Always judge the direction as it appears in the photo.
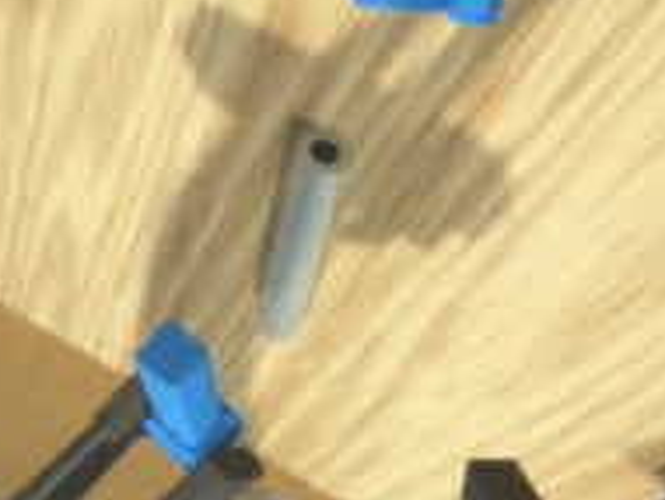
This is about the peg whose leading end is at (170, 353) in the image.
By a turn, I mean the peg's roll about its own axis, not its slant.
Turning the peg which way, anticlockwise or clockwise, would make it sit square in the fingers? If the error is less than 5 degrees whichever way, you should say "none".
Clockwise
